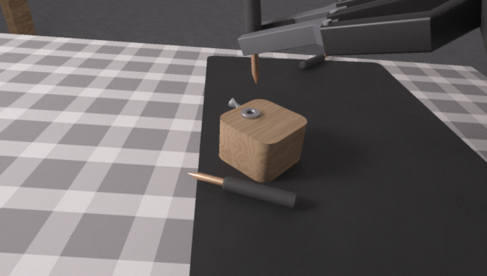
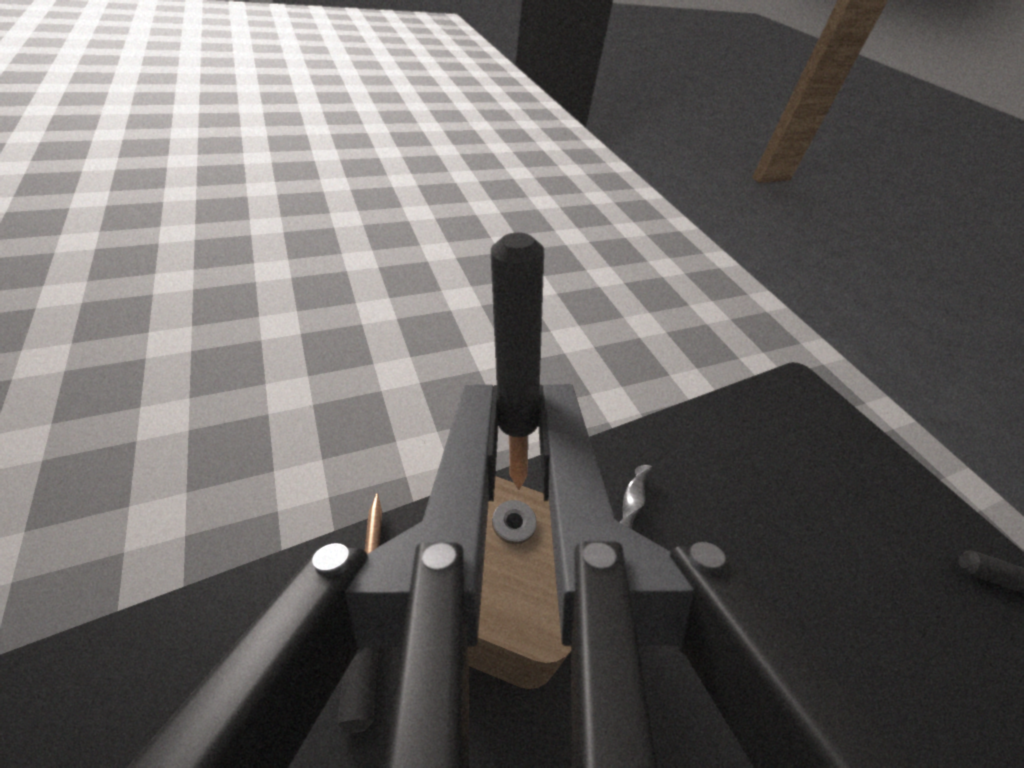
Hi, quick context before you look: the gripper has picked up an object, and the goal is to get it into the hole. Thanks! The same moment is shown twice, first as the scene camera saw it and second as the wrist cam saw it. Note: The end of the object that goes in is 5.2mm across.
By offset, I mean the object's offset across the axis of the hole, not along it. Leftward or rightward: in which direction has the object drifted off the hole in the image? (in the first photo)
Rightward
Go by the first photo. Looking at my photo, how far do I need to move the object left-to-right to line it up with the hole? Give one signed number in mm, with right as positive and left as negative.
-2 mm
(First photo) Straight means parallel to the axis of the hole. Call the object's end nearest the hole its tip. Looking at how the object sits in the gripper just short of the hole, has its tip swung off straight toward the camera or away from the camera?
Its tip has swung 5.2° away from the camera.
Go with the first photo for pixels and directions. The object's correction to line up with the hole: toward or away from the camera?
Away
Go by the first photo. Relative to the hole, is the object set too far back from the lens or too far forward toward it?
Too far forward toward the lens, 3 mm.
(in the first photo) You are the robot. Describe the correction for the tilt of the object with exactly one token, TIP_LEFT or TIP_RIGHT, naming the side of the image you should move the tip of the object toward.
TIP_LEFT
